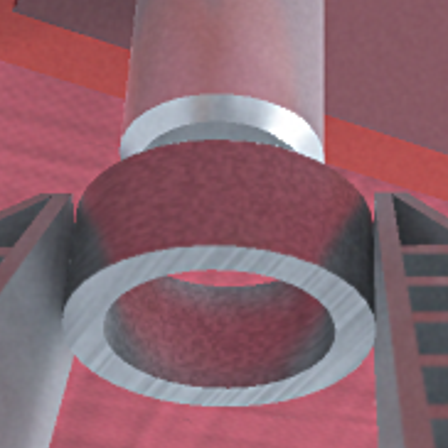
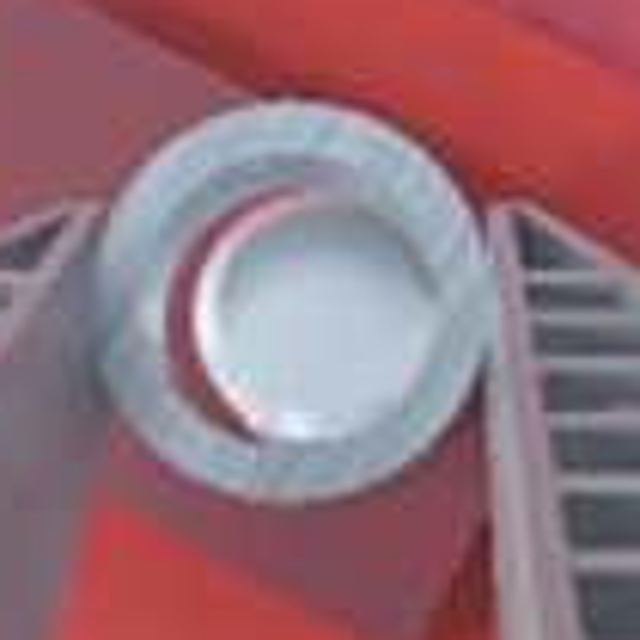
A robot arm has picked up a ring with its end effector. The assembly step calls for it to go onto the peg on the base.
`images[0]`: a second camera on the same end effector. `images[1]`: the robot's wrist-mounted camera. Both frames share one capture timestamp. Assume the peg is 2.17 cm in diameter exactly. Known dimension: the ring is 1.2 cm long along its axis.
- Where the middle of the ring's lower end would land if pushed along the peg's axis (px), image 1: [229, 158]
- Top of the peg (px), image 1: [221, 173]
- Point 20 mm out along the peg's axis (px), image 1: [211, 337]
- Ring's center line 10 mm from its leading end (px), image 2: [291, 303]
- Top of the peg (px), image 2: [319, 310]
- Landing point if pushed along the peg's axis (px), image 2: [307, 340]
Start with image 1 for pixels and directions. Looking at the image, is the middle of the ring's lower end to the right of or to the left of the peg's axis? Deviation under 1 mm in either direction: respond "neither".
neither
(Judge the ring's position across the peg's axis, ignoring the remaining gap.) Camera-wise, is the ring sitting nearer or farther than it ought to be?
nearer
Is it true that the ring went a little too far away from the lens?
No
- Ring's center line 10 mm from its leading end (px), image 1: [221, 312]
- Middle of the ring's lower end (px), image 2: [300, 324]
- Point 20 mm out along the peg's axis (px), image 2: [303, 266]
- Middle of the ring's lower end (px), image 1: [225, 227]
